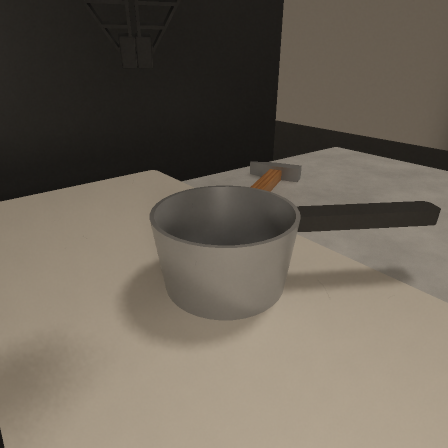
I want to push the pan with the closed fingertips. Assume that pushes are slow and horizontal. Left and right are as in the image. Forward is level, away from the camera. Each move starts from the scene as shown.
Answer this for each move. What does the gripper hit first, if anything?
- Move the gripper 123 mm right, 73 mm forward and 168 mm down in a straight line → The pan
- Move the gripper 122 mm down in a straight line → The pan
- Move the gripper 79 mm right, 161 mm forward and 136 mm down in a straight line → Nothing
